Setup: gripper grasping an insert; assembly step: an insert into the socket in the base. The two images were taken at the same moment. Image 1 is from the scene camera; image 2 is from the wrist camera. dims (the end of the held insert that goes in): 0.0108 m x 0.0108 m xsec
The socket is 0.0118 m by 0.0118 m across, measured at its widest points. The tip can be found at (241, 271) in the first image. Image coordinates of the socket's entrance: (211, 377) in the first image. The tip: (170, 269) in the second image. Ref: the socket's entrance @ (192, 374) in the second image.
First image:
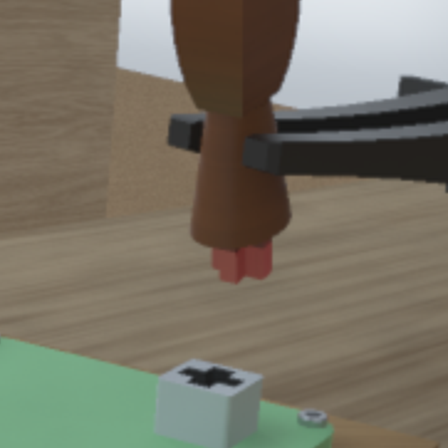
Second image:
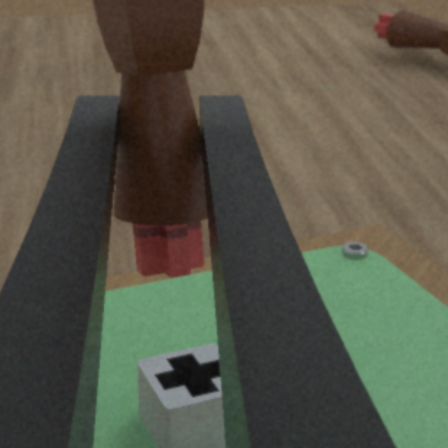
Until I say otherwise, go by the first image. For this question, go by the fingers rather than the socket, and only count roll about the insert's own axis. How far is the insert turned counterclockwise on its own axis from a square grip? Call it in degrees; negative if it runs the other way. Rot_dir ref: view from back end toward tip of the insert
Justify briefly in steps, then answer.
Across its tip, its midline runs from (217, 265) to (266, 276)
Square in the fingers, that would run from (222, 262) to (261, 279)
So it's rolled about 17° counterclockwise
Answer: +17
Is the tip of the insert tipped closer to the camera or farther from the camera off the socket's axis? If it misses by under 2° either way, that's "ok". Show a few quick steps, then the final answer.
If it were straight, the insert would be seen about 76° from end-on
It's seen about 63° from end-on
Its back end leans 76 - 63 = 13° closer to the camera, so its tip points farther from the camera
Answer: Farther
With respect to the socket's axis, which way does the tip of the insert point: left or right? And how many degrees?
Right, 6°
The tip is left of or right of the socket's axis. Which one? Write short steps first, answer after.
Tip at (241, 271), socket at (211, 377)
Gap along the axis ≈ 21.5 mm
Pushed straight in, it lands at (230, 381)
Its miss has a component of 19.3 px right
Scale that way ≈ 5.29 px/mm
Offset = 19.3 / 5.29 = 3.6 mm
Answer: Right
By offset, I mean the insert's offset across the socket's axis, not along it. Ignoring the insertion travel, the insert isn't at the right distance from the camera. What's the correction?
Move it farther from the camera.
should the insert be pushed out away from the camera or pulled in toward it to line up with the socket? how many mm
pushed out away from the camera, 1.3 mm
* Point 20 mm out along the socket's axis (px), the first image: (221, 275)
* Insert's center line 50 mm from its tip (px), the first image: (237, 2)
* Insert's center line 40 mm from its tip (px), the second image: (149, 28)
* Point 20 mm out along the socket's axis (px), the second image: (191, 272)
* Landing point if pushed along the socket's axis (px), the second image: (172, 380)
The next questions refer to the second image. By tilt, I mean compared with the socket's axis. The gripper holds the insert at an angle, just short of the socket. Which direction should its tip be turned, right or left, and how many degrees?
Left, 5 degrees
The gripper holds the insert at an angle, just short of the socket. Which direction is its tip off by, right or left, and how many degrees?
Right, 5 degrees
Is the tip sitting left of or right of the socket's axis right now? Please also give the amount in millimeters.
Left, 3.5 mm
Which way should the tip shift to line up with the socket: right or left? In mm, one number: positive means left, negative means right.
-3.5
